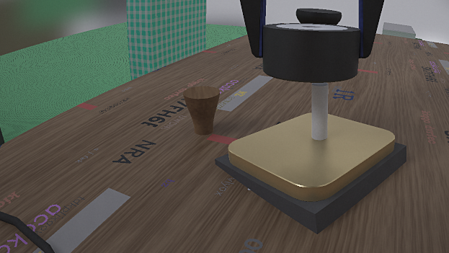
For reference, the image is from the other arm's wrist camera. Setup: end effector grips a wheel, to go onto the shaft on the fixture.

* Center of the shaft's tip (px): (319, 82)
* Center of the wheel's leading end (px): (310, 71)
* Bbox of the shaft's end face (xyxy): [312, 81, 327, 84]
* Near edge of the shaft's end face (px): (320, 84)
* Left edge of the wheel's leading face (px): (263, 70)
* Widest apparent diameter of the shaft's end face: 14 px
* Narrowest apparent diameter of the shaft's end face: 3 px
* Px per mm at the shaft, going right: 2.2
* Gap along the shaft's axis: 5.2 mm
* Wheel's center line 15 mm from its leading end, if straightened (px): (310, 38)

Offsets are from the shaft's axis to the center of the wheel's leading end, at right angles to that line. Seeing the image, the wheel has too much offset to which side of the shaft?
The left

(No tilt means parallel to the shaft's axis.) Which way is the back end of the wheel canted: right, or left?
It's canted right.
